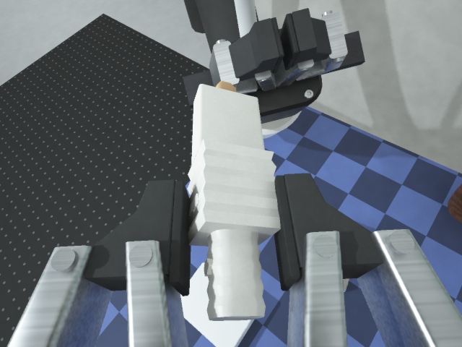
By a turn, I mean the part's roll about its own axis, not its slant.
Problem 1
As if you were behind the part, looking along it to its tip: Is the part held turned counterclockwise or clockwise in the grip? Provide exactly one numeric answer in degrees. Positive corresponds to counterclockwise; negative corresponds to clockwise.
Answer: -21
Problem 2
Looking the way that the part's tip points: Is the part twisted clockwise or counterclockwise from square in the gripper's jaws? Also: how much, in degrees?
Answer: clockwise, 21°
